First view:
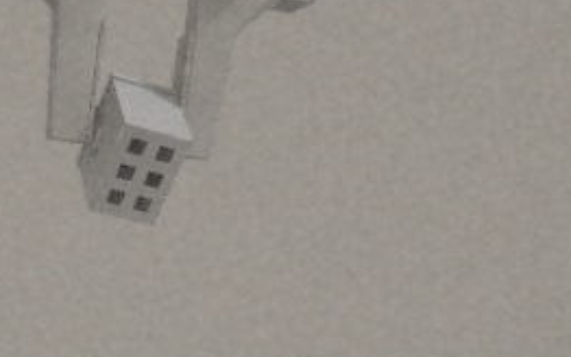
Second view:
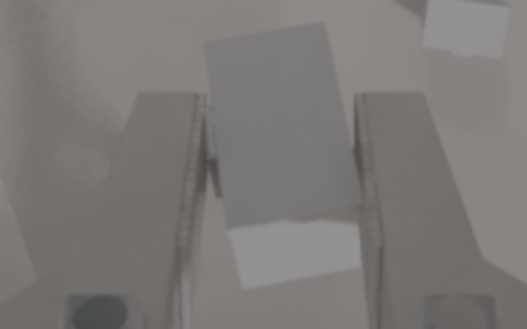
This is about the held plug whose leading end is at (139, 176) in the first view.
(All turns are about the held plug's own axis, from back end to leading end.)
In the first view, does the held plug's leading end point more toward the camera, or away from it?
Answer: Toward
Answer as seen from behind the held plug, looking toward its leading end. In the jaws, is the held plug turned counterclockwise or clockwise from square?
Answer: Counterclockwise
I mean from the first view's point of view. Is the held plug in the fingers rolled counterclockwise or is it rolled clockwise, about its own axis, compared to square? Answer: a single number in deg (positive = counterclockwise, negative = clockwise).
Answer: -9
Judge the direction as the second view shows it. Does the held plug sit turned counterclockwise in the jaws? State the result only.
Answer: Yes
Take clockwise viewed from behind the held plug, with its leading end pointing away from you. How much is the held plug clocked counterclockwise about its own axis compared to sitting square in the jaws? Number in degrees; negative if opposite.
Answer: 9
